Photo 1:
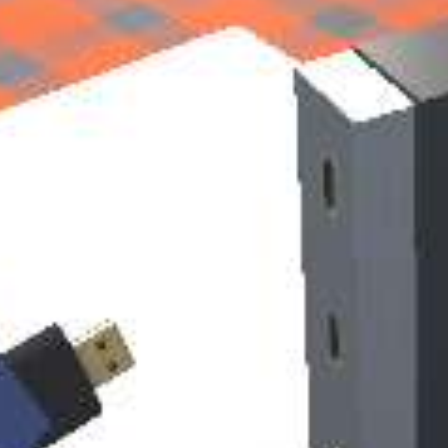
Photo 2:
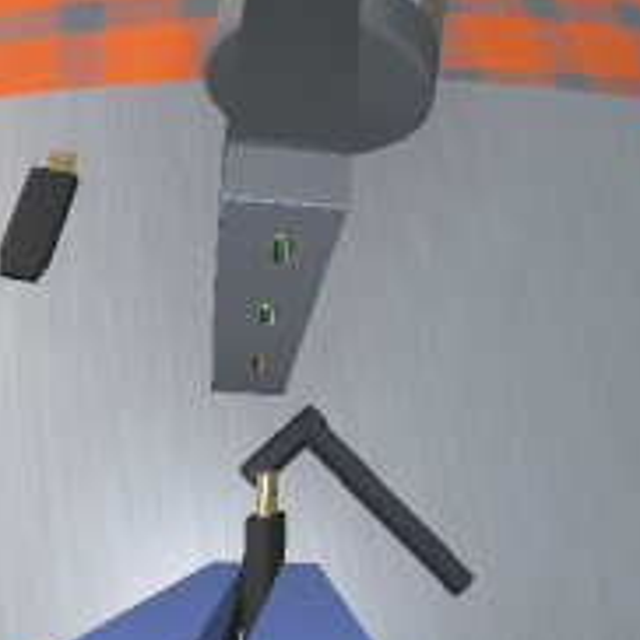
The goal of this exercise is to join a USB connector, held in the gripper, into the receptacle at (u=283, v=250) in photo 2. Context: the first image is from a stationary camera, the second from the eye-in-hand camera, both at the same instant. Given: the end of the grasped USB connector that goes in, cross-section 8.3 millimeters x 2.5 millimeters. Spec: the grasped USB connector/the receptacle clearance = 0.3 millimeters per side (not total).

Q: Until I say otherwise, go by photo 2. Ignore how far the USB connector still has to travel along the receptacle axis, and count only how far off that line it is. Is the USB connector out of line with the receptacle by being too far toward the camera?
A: No

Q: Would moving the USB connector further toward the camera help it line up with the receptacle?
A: Yes

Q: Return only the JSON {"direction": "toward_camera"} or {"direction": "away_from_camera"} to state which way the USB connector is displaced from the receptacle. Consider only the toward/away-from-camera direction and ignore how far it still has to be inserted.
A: {"direction": "away_from_camera"}

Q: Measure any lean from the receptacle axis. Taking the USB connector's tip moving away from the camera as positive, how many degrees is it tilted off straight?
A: -15°
